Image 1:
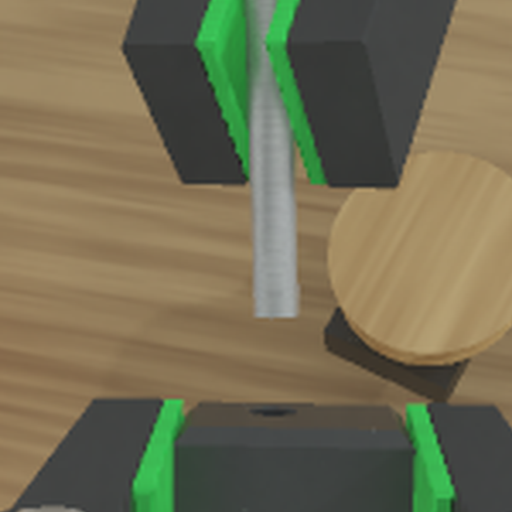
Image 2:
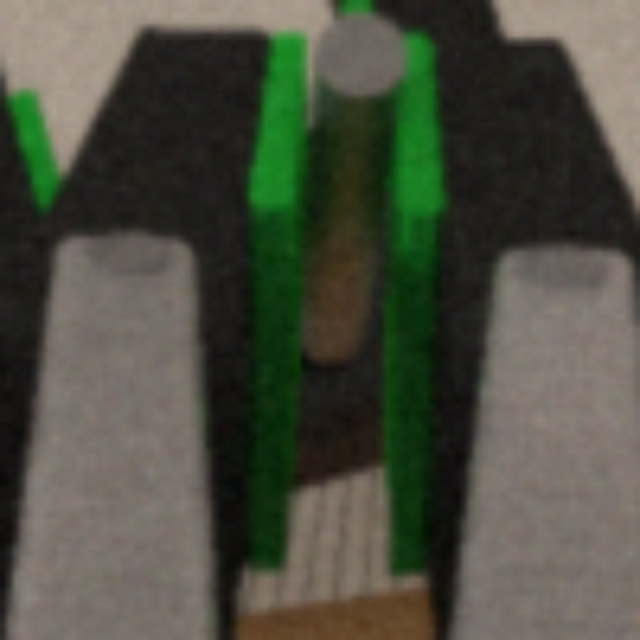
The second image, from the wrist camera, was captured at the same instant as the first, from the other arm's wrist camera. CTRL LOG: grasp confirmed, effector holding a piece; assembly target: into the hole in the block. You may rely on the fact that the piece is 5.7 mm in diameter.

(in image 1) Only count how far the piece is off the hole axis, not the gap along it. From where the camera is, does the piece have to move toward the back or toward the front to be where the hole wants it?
front

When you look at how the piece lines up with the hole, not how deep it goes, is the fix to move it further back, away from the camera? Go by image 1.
No

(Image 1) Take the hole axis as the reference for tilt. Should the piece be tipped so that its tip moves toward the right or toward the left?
Its tip should move toward the left.
